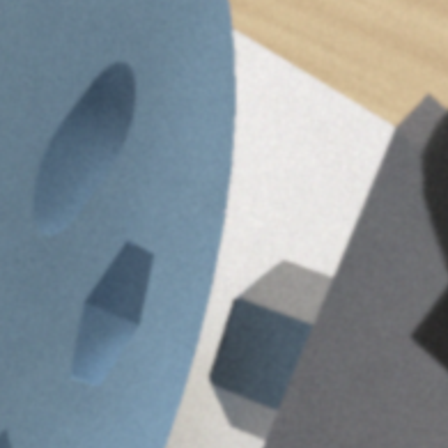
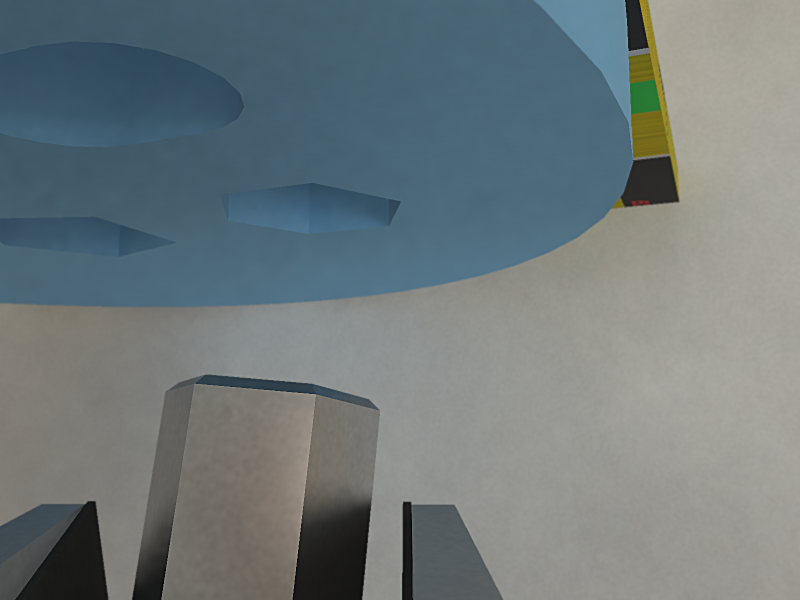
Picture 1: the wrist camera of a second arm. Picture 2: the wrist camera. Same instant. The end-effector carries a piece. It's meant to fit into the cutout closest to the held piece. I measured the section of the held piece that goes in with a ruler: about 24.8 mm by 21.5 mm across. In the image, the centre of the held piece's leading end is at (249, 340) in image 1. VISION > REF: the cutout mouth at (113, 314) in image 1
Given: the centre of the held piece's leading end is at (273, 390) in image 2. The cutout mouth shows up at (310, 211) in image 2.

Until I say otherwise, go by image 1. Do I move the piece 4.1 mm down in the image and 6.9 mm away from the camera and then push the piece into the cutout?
No. Tilt the piece's back end 7° away from the camera, pivoting on its tip. Turn it 22° counterclockwise, as seen from its back end. Then make that move, and guide it straight in.
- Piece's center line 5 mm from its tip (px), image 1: (280, 351)
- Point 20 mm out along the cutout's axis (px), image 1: (231, 363)
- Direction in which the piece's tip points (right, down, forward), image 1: [-0.84, -0.28, 0.46]
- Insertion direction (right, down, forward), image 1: [-0.88, -0.33, 0.34]
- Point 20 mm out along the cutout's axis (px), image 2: (307, 367)
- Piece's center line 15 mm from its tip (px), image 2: (256, 525)
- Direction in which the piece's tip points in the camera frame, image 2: [0.09, -0.97, 0.24]
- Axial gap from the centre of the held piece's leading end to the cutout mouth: 23.2 mm
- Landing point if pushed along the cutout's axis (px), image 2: (278, 195)
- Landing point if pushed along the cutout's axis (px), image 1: (108, 282)
